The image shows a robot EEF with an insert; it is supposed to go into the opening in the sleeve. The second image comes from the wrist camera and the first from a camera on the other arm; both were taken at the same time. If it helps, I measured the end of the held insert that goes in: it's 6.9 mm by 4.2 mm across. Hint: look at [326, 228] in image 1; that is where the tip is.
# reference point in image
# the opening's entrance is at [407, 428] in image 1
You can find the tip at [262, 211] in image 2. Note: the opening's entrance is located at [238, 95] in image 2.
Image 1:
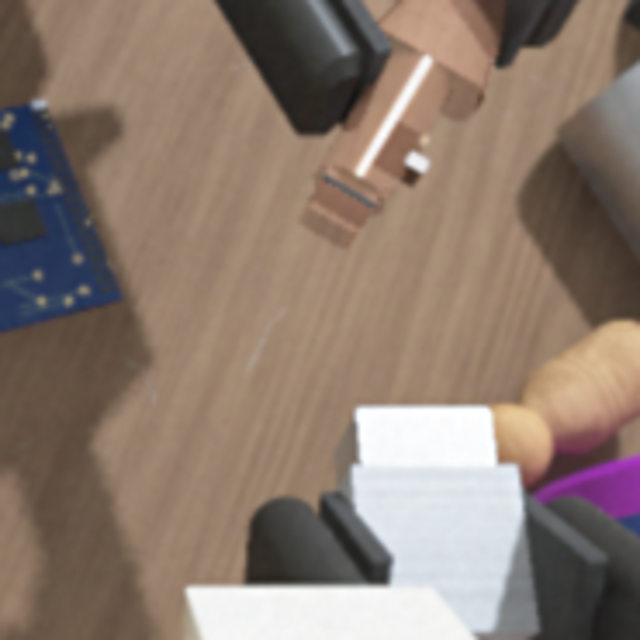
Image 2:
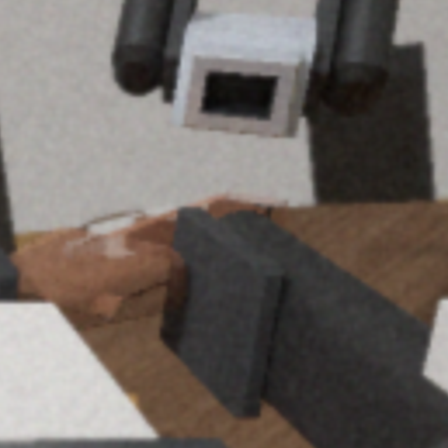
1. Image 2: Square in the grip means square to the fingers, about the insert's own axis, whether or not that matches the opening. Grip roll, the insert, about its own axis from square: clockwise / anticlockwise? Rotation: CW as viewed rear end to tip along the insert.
Anticlockwise
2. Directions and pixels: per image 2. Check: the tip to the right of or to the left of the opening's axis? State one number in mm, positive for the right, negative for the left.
+4.8
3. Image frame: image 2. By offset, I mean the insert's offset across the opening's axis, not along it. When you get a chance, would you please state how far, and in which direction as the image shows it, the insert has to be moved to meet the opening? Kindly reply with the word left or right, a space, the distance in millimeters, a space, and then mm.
left 4.8 mm
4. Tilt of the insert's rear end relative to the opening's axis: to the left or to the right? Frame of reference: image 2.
Left
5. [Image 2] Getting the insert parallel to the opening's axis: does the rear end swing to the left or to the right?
Right
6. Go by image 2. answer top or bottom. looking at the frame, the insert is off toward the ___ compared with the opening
bottom
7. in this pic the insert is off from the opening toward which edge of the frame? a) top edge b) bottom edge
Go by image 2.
b
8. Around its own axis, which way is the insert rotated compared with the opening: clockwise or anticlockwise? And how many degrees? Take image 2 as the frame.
8° anticlockwise
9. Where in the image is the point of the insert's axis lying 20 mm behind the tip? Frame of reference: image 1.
[397, 110]
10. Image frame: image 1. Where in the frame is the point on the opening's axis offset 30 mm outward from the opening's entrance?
[381, 184]
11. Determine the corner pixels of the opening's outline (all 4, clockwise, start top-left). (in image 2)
[209, 73], [275, 79], [267, 117], [203, 111]
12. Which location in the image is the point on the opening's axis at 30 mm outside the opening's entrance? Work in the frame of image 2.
[226, 153]
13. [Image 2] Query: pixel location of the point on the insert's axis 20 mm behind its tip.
[151, 253]
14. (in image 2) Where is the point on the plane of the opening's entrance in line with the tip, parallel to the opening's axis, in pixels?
[268, 147]
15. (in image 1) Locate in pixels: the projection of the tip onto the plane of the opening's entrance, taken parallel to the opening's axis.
[346, 454]
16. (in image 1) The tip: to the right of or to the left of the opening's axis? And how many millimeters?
6.5 mm left
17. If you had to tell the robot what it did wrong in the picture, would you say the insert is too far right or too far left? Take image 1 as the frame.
I'd say it's too far left.
